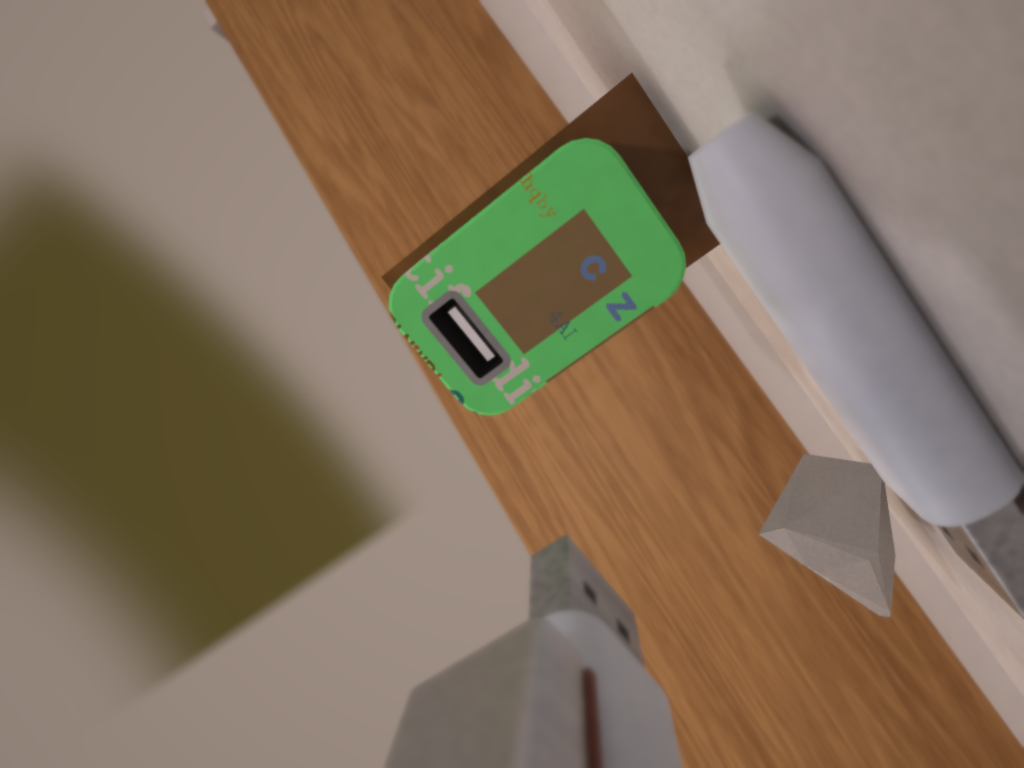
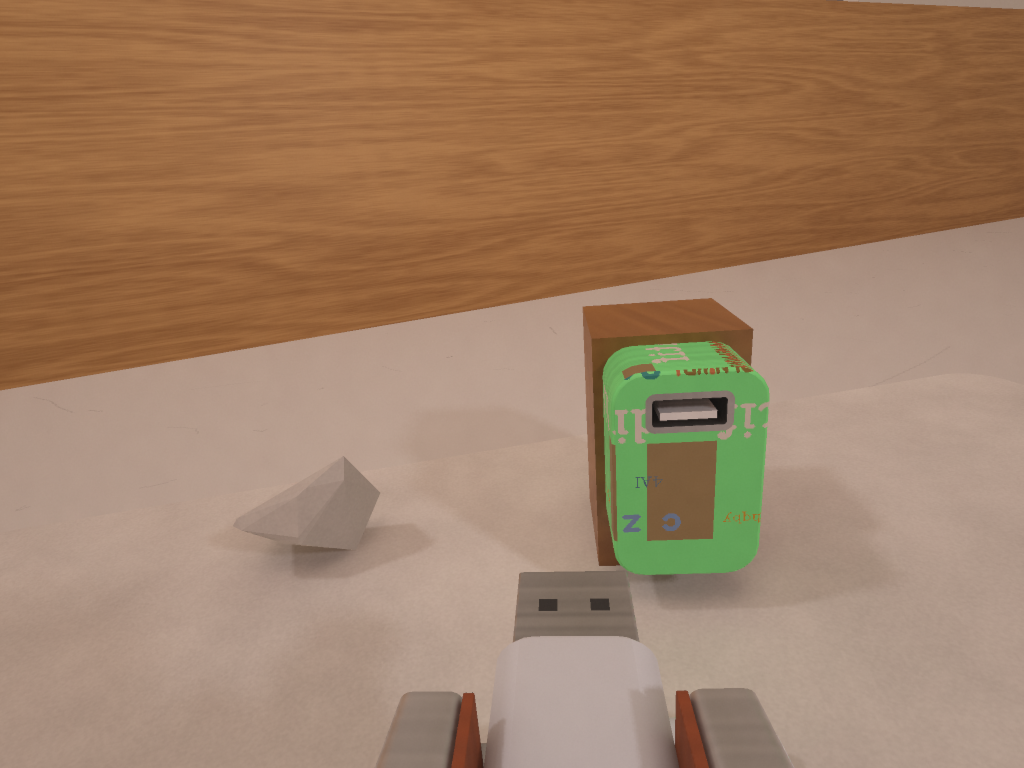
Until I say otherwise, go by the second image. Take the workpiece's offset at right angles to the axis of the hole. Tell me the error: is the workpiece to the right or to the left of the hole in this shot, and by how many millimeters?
To the left, 22 millimeters
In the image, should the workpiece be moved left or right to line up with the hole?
Right
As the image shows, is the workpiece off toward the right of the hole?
No
